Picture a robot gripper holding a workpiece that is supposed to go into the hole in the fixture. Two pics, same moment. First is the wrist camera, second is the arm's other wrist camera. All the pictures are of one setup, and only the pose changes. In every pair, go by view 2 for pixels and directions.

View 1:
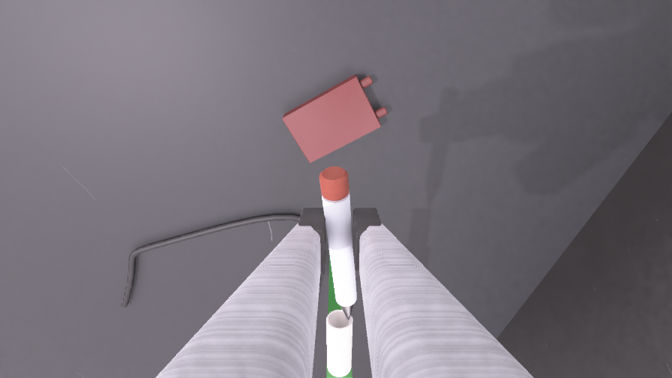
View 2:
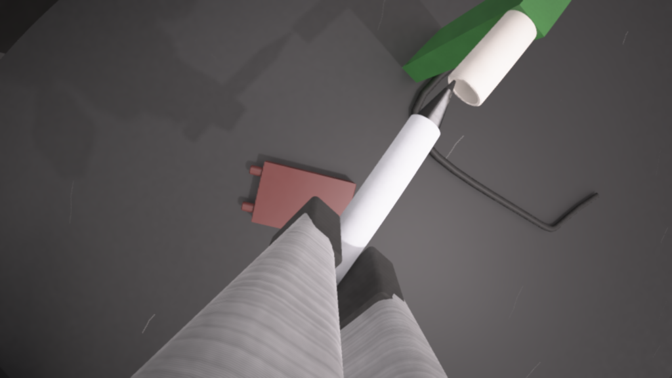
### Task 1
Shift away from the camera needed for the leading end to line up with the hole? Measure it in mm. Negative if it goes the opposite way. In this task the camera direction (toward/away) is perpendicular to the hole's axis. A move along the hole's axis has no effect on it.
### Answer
1.4

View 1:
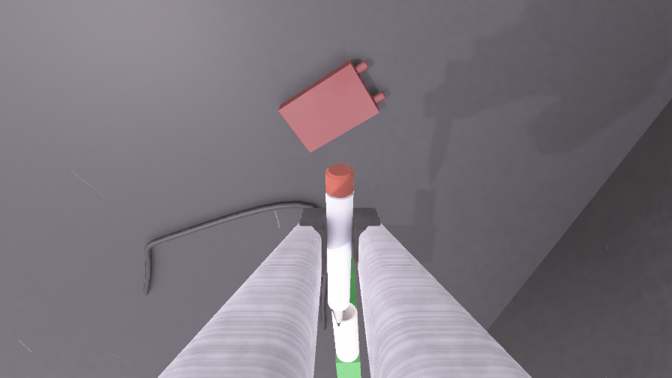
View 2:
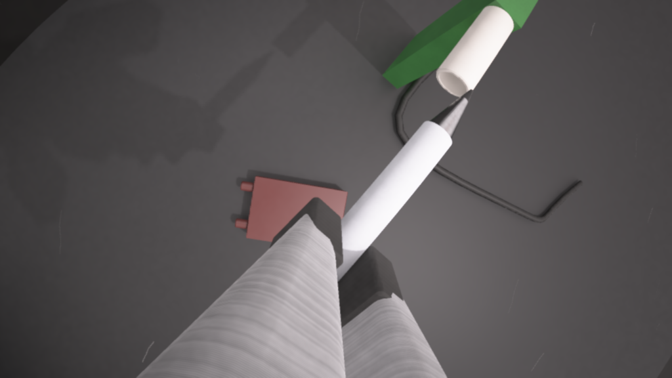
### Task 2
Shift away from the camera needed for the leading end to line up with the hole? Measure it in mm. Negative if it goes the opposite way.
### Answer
8.3

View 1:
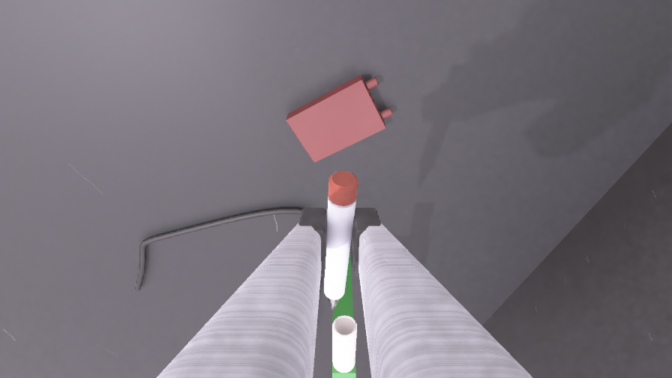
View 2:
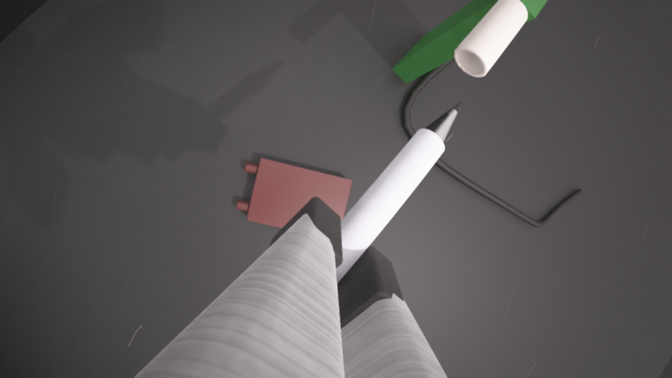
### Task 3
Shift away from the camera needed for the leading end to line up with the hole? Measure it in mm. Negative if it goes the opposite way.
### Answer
-2.0

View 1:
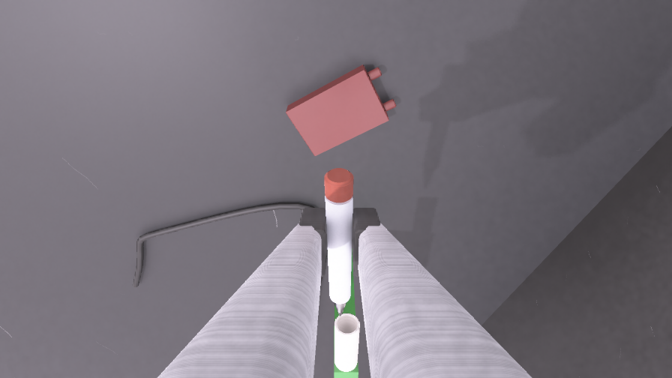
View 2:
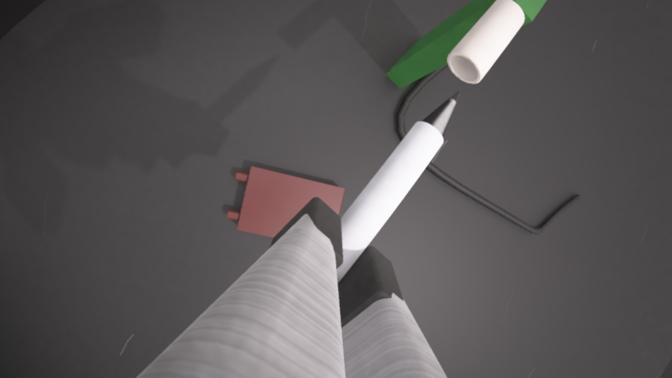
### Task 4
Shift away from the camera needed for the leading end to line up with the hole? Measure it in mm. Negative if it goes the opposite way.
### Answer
-0.8
